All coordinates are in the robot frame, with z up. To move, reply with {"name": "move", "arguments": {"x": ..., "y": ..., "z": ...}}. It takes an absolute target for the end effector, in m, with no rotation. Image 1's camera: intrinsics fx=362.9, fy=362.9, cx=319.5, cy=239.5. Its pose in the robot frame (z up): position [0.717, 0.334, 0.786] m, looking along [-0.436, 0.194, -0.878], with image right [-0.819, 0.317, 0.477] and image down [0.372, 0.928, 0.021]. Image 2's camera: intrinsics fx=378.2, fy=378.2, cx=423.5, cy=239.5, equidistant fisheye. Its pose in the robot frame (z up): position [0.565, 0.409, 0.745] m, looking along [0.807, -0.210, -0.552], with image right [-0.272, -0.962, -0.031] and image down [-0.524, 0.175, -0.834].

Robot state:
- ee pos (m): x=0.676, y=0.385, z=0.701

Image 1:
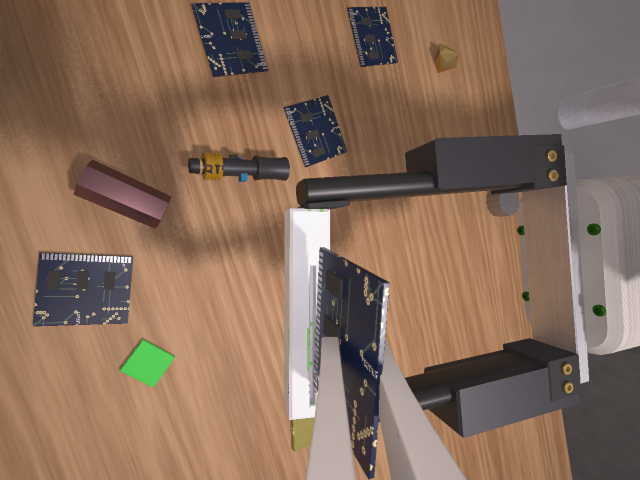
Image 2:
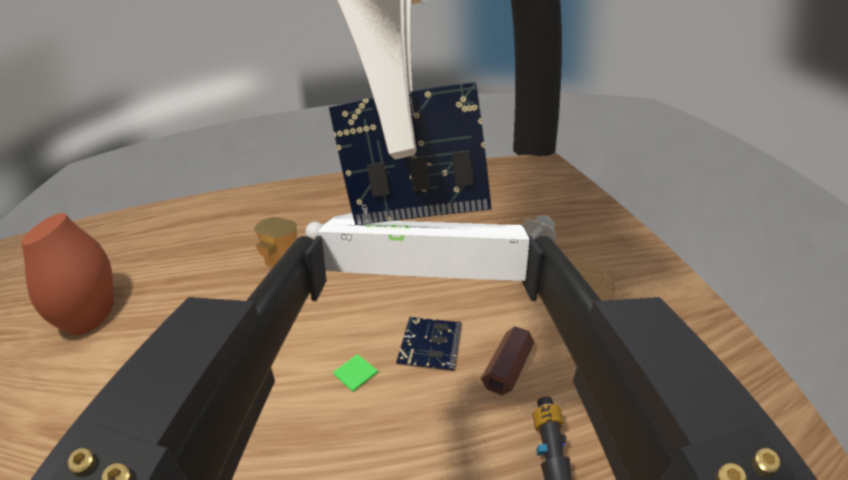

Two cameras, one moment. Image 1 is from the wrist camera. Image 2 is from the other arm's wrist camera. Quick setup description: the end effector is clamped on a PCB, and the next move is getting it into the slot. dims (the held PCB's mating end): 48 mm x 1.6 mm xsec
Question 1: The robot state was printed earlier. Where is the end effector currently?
x=0.676, y=0.385, z=0.701
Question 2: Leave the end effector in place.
{"name": "move", "arguments": {"x": 0.676, "y": 0.385, "z": 0.701}}
